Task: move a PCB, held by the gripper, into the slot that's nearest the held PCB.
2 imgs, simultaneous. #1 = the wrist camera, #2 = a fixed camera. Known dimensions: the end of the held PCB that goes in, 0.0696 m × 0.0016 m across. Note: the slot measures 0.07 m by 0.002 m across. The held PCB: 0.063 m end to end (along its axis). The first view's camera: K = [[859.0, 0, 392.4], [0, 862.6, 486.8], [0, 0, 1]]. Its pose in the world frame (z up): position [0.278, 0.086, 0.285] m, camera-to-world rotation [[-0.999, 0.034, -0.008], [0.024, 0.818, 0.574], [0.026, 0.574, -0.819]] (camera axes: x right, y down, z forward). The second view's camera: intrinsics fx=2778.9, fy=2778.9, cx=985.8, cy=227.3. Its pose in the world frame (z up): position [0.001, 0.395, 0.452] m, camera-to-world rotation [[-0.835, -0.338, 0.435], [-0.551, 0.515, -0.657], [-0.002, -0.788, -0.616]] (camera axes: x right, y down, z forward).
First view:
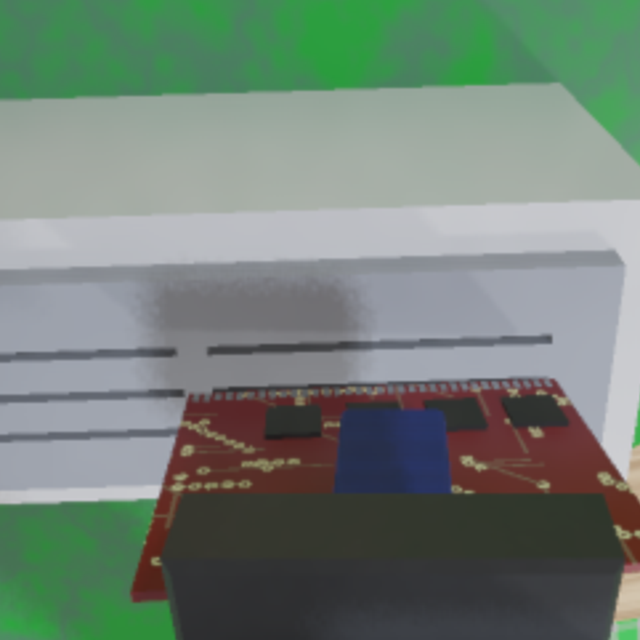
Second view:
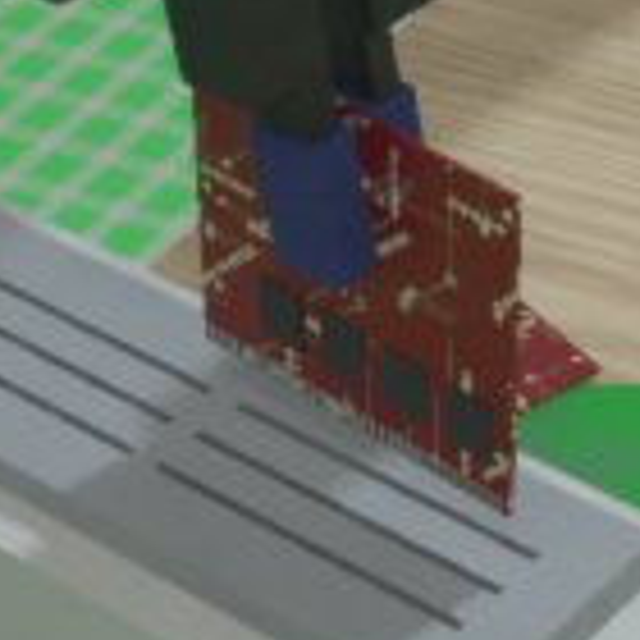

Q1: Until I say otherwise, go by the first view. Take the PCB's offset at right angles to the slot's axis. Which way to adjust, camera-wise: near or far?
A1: Near.

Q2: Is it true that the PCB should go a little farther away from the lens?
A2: No

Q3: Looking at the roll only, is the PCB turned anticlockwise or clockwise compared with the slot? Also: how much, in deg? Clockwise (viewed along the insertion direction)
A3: 1° clockwise

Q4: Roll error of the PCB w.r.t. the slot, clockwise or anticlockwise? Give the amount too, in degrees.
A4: 1° clockwise

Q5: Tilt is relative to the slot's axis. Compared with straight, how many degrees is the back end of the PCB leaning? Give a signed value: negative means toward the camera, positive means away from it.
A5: -6°

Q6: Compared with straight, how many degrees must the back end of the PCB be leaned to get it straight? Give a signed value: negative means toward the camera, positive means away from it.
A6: +6°

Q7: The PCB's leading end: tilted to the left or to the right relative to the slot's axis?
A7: left

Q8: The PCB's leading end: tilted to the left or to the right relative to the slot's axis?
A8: left
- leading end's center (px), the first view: [375, 389]
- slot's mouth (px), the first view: [379, 345]
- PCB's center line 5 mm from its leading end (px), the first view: [377, 399]
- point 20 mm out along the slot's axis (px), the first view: [380, 393]
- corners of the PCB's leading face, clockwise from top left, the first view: [196, 393], [547, 378], [547, 386], [197, 400]
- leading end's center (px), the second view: [355, 423]
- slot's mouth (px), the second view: [381, 478]
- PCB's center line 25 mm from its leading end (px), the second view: [353, 304]
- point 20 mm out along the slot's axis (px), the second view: [365, 390]
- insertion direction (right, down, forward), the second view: [0.00, 0.79, 0.62]
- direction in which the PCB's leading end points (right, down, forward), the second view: [-0.11, 0.81, 0.57]
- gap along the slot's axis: 13.9 mm
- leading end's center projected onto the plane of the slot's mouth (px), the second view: [367, 484]
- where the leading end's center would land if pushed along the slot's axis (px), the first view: [374, 356]
